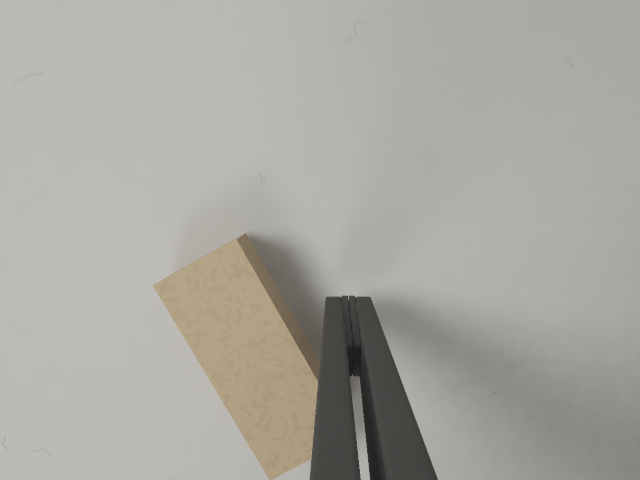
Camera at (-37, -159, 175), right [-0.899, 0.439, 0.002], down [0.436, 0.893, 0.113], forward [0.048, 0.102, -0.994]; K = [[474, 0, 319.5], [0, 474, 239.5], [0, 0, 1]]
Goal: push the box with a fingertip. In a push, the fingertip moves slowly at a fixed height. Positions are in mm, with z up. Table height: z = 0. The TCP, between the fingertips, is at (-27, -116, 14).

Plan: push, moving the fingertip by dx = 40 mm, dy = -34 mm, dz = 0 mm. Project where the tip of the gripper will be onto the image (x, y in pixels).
(201, 272)

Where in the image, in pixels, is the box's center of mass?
(257, 352)

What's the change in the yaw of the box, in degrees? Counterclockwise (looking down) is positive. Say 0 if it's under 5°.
29
